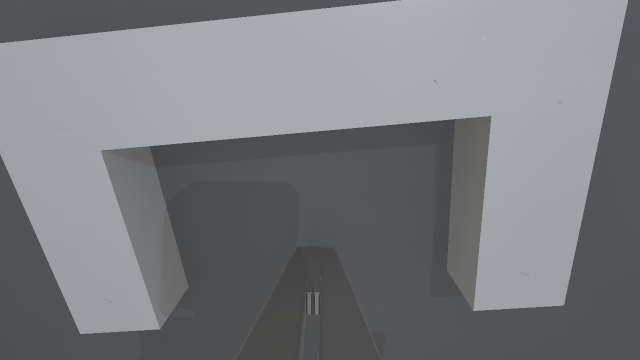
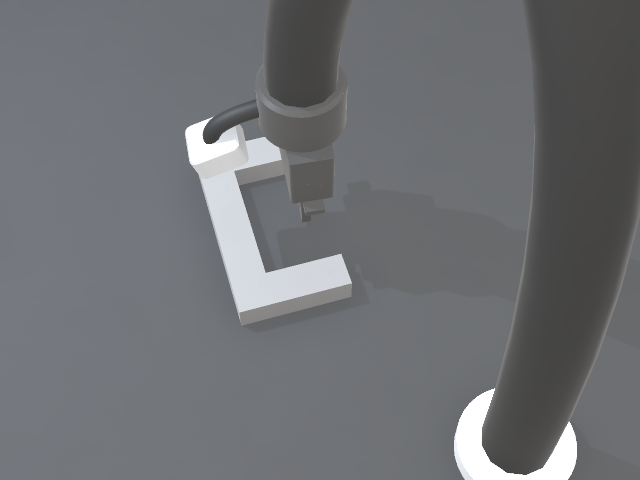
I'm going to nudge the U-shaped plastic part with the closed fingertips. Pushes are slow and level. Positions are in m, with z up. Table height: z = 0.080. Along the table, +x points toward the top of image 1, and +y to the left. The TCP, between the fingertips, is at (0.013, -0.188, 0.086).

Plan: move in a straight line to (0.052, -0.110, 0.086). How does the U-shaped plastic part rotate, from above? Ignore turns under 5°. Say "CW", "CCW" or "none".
CW
